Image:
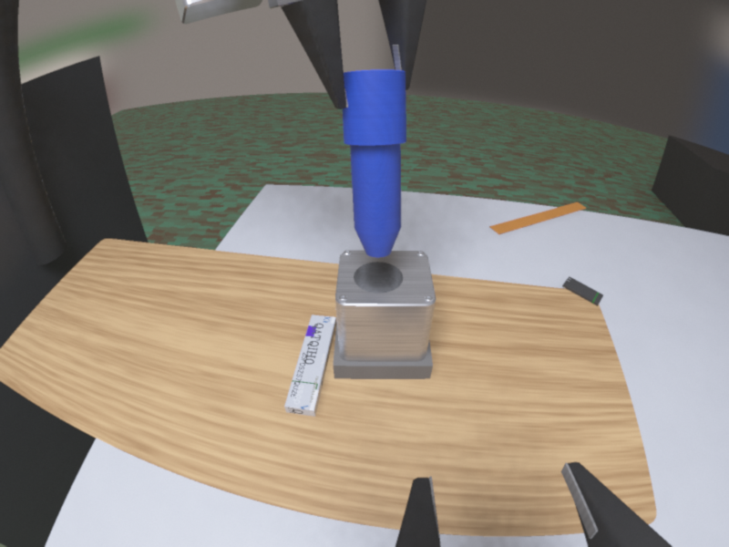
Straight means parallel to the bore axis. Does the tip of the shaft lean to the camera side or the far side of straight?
It leans to the camera side, by 12.1°.
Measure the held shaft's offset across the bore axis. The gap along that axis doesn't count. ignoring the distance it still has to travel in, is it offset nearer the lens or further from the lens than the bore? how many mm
nearer the lens, 4.0 mm
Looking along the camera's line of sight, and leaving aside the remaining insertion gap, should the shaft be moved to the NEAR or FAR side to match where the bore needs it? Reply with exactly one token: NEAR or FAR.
FAR
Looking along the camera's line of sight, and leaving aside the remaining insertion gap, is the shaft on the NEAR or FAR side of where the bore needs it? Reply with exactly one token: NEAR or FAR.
NEAR
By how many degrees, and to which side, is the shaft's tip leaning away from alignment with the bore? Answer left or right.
2.7 degrees, right
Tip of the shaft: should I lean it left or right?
Left.
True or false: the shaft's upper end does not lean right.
true
